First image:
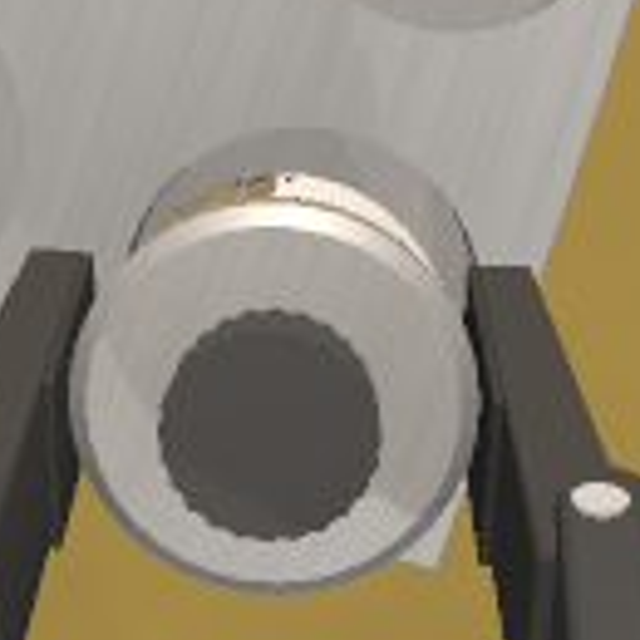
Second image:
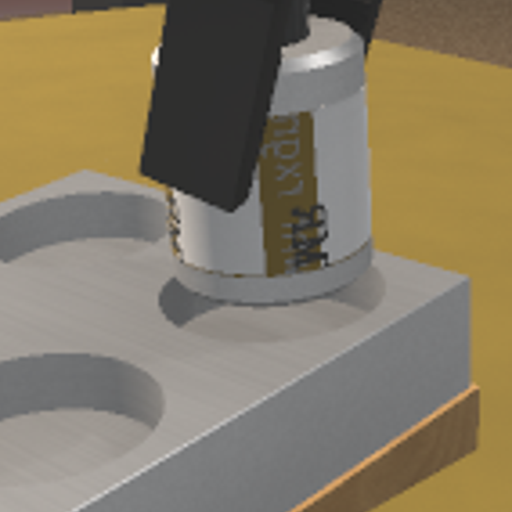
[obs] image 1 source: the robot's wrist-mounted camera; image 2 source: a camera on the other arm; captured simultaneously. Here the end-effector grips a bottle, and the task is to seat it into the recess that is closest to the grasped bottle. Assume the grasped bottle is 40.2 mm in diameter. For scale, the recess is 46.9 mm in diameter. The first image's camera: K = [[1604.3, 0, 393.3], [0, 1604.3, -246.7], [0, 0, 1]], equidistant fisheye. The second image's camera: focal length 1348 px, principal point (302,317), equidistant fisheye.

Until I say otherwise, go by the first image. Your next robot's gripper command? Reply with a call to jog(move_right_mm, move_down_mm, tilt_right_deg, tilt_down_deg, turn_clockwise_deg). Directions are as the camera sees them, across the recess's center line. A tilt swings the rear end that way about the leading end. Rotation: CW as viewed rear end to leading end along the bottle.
jog(2.3, -1.8, 0, 0, 0)
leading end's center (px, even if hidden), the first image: (282,326)
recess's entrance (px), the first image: (301,305)
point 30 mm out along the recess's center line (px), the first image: (299,347)
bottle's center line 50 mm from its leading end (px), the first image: (272,413)
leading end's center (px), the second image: (273,268)
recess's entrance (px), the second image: (272,290)
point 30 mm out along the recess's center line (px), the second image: (261,151)
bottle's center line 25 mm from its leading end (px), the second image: (264,150)
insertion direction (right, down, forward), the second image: [0.06, 0.90, 0.44]
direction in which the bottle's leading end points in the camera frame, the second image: [0.06, 0.90, 0.44]
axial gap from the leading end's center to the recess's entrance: 0.006 m
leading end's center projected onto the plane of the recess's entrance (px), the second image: (275,295)
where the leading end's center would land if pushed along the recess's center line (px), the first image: (283,318)
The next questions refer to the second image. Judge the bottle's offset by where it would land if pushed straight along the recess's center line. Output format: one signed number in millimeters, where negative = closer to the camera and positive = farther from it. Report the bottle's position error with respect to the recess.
-3
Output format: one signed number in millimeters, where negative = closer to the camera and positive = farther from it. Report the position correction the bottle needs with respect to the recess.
3
